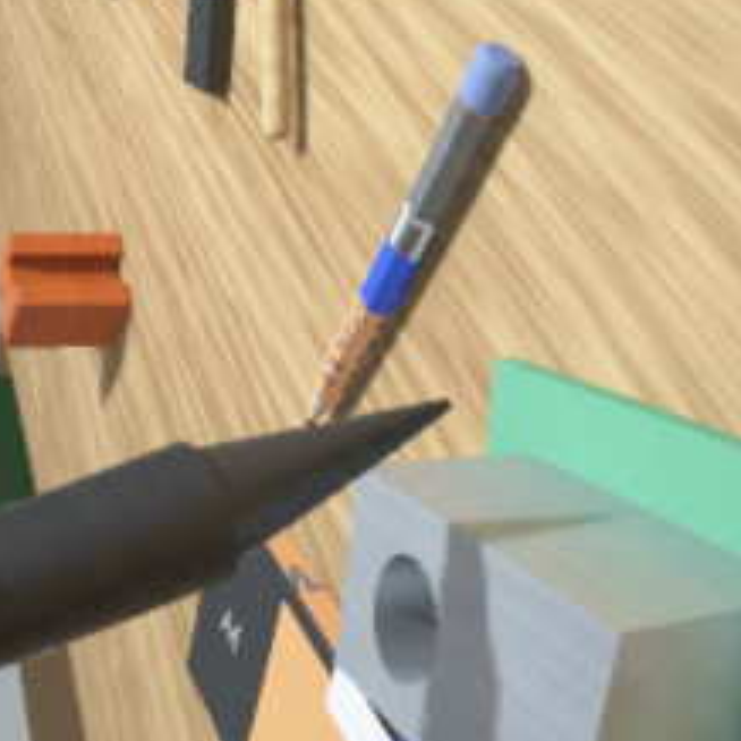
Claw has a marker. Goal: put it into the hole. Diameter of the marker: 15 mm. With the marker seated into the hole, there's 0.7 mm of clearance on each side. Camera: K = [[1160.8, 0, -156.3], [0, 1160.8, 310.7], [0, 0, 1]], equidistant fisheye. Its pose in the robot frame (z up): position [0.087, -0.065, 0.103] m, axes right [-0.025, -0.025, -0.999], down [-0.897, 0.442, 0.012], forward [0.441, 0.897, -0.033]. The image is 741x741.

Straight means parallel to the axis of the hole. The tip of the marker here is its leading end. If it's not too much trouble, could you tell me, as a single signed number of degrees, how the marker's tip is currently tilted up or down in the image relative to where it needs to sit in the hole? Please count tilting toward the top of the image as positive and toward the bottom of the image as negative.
+18°
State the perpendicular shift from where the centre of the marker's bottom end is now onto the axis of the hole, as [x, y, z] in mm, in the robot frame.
[-19.4, 21.9, 0.0]
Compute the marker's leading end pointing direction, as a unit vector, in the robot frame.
[0.29, -0.12, -0.95]
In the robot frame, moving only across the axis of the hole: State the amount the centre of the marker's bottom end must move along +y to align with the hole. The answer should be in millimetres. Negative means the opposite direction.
21.9
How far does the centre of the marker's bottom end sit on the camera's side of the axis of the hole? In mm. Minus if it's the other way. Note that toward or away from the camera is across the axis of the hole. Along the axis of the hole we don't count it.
16.4
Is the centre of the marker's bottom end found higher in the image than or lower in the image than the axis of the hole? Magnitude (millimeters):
24.2 mm higher
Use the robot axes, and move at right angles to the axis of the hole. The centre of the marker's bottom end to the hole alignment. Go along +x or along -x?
-x
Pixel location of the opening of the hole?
(404,621)
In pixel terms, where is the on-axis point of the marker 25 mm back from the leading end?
(251,490)
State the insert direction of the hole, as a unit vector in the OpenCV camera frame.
[1.00, -0.01, 0.03]
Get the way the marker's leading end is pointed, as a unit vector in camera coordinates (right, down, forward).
[0.94, -0.32, 0.06]
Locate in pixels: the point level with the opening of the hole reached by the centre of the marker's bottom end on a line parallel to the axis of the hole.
(462,403)
